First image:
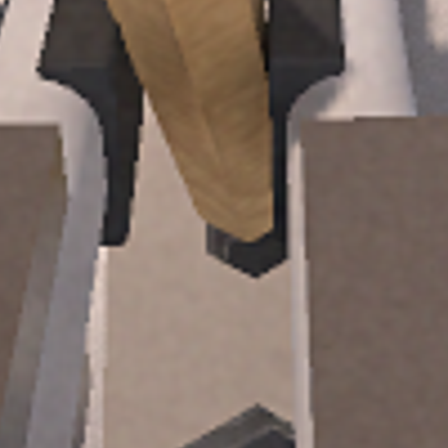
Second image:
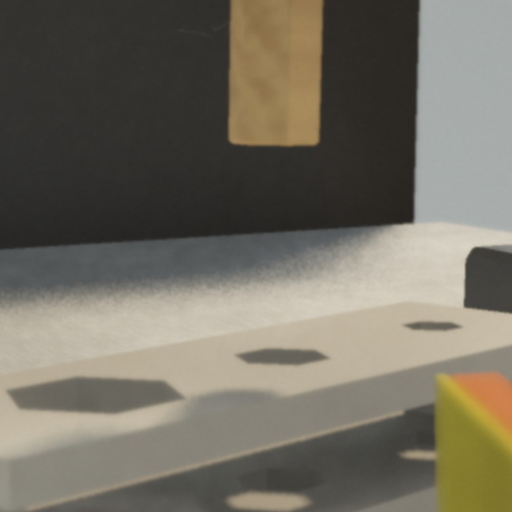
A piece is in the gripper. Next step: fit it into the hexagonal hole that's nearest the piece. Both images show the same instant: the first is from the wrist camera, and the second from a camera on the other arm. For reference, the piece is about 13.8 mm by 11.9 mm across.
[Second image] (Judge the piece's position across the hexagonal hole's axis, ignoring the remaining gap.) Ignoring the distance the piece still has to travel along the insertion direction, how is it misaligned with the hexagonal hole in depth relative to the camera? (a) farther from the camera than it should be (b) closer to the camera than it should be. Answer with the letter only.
b
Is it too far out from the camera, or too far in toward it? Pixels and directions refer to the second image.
Too far in toward the camera, 5 mm.
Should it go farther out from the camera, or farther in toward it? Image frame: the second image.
Farther out from the camera, 5 mm.
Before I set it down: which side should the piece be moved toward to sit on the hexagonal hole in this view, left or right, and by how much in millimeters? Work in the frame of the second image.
Right, 1 millimeter
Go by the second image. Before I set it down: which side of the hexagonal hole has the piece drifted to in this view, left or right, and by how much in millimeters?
Left, 1 millimeter
